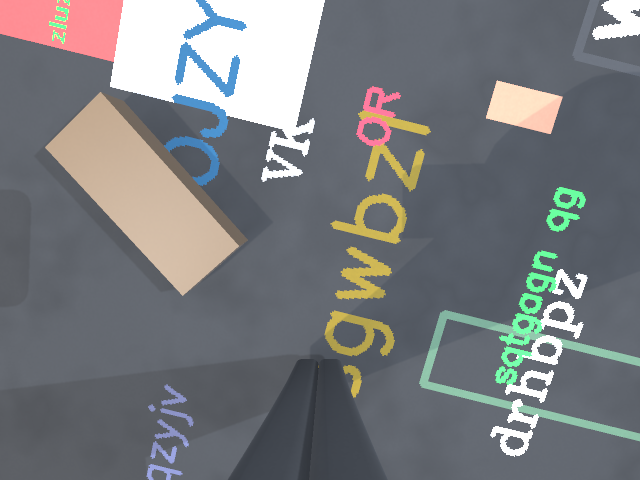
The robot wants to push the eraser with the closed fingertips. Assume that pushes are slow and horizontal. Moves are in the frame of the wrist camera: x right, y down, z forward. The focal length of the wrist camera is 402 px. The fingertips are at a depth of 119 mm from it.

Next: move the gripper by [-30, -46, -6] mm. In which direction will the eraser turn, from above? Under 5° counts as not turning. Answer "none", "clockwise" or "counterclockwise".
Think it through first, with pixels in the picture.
The push goes from [319, 376] to [214, 220].
In the picture, it goes mostly up.
The center of mass is at [152, 196].
The push's line passes right of the center of mass.
Pushing up, right of the center of mass, turns it counterclockwise.
Answer: counterclockwise
